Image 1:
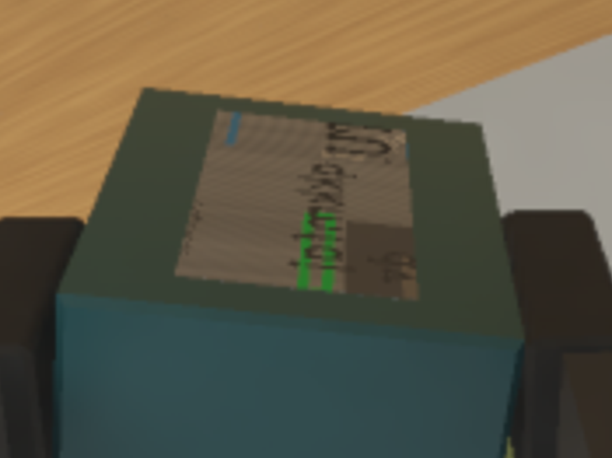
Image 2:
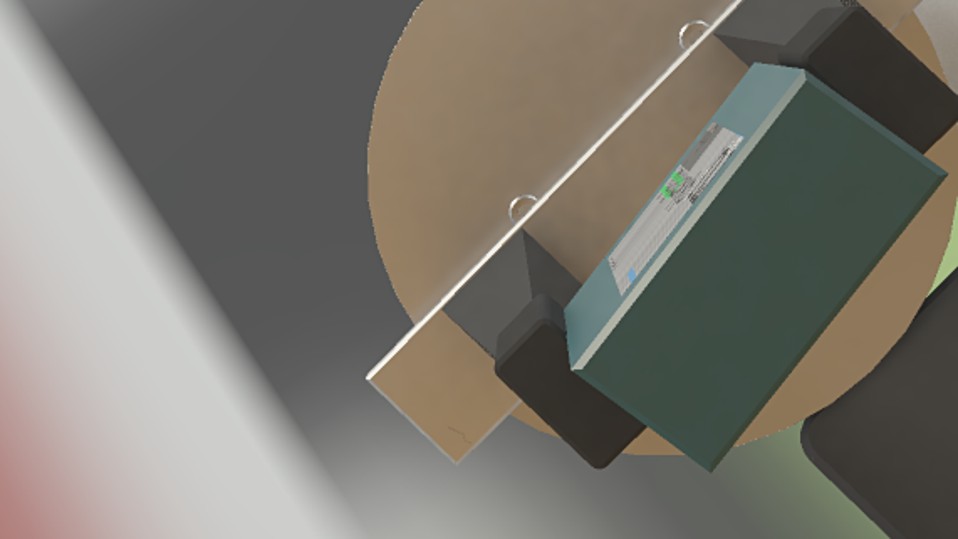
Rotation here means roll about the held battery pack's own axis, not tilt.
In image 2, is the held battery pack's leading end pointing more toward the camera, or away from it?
toward
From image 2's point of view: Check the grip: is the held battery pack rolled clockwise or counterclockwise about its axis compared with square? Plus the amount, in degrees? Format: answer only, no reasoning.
7 deg counterclockwise
